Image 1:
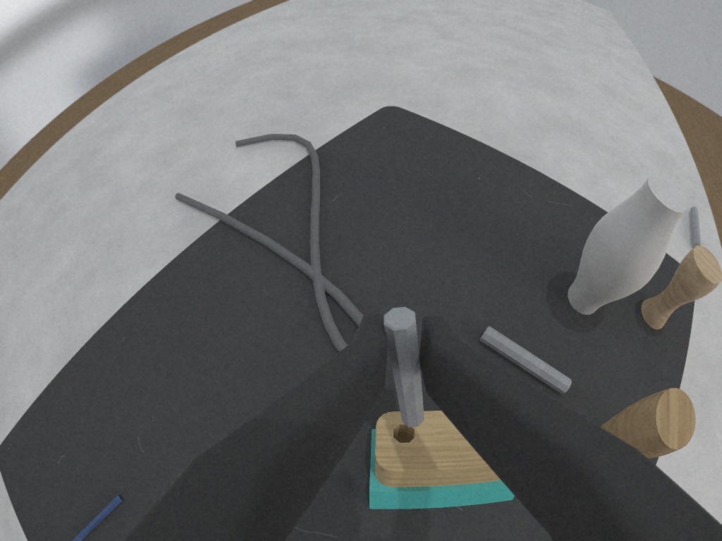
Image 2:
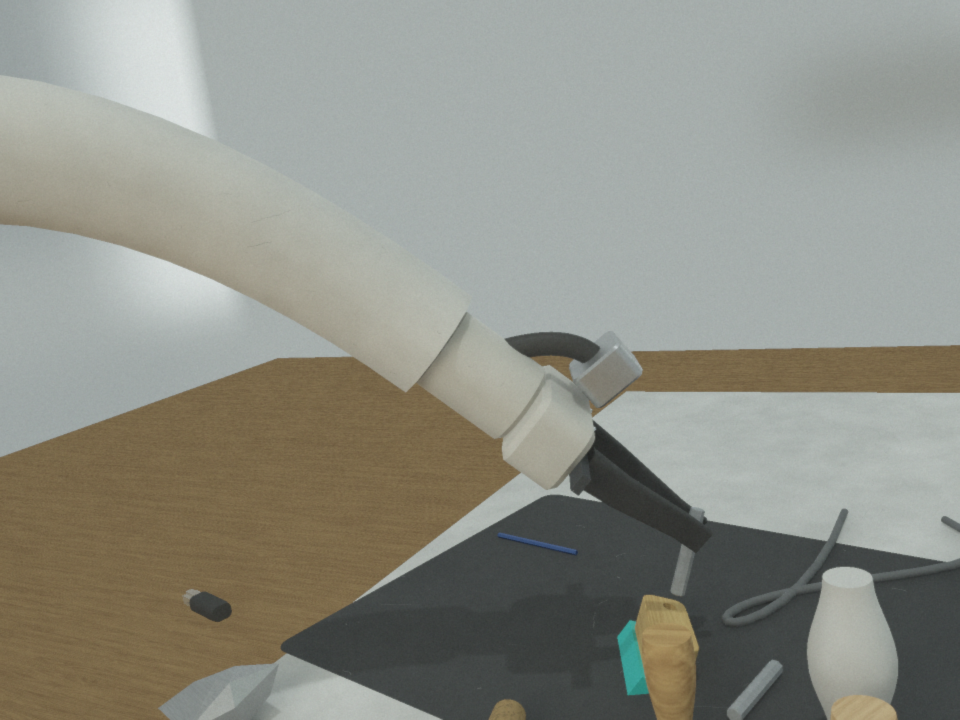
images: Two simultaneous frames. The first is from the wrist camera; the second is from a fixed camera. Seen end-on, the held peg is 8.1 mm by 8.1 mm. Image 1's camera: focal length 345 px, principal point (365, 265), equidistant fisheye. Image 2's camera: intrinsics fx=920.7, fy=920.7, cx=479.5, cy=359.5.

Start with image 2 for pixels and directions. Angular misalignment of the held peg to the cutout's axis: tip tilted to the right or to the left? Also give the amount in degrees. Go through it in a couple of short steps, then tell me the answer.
Tip at (677, 594)
50 mm back along its center line: (696, 514)
If it were straight, that would be at (699, 518)
The difference has a component of 3.6 px to the left
At about 1.75 px/mm, that's 3.6 / 1.75 = 2.1 mm
Its rear end leans asin(2.1 / 50) = 2° that way, so its tip points to the right
Final answer: 2 deg right
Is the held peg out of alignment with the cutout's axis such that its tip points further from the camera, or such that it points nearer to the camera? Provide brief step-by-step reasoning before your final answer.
Tip at (677, 594)
50 mm back along its center line: (696, 514)
If it were straight, that would be at (699, 518)
The difference has a component of 3.7 px further from the camera
At about 0.53 px/mm, that's 3.7 / 0.53 = 7.0 mm
Its rear end leans asin(7.0 / 50) = 8° that way, so its tip points nearer to the camera
Final answer: nearer
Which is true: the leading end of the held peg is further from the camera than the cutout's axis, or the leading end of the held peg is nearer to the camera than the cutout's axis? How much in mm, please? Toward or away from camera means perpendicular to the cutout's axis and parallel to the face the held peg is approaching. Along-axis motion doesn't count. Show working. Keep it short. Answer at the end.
Image 2: tip at (677, 594), cutout at (669, 606)
Image 1: tip at (413, 417), cutout at (404, 433)
Let g be the gap along the axis, d the offset away from image 2's camera, and s the offset to the right in image 2
s ≈ 2.1 mm
In image 2 it looks 8.5 mm out along the axis: 0.91 g + 0.41 d = 8.5
In image 1 it looks 2.4 mm across the axis (right is positive): -0.99 d + 0.11 s = 2.4
Solving: g = 10.3 mm, d = -2.2 mm
Final answer: 2.2 mm nearer
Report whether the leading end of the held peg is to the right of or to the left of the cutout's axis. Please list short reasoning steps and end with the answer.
Tip at (677, 594), cutout at (669, 606)
Gap along the axis ≈ 10.3 mm
Pushed straight in, it lands at (672, 609)
Its miss has a component of 3.7 px to the right
Scale that way ≈ 1.71 px/mm
Offset = 3.7 / 1.71 = 2.2 mm
Final answer: right
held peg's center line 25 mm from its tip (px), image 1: (408, 380)
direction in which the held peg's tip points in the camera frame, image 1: [0.17, 0.80, 0.58]
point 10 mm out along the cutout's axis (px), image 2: (674, 591)
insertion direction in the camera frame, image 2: [-0.21, 0.95, 0.22]
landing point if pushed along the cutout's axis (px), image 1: (410, 430)
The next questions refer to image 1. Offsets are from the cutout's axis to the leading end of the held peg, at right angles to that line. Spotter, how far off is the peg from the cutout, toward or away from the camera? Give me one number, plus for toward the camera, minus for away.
-1.9 mm
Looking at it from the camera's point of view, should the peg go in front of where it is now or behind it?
front
